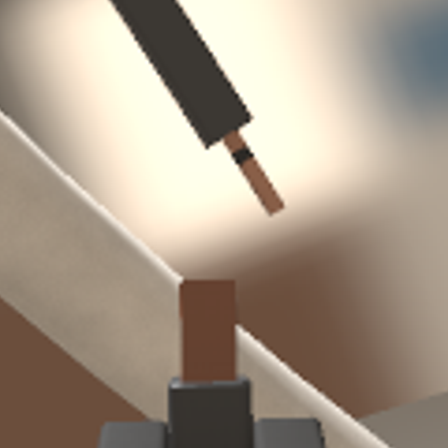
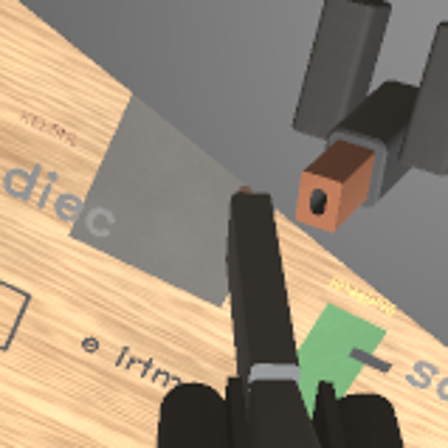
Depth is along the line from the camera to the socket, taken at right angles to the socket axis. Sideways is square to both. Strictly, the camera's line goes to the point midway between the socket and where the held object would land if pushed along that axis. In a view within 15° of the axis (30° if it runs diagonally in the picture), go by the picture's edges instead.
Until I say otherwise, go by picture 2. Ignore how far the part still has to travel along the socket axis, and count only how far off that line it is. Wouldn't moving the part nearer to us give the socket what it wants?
Yes

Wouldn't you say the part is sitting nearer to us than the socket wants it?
No

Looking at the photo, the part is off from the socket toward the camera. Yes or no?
No

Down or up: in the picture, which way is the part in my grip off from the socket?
up

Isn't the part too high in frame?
Yes

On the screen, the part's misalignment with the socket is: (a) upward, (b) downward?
(a) upward

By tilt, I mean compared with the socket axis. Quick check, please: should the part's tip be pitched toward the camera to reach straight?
Yes

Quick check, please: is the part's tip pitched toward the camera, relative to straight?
No

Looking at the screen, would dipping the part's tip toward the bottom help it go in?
Yes

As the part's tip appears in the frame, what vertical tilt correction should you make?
Tip tilted down

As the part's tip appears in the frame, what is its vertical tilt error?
Tip tilted up
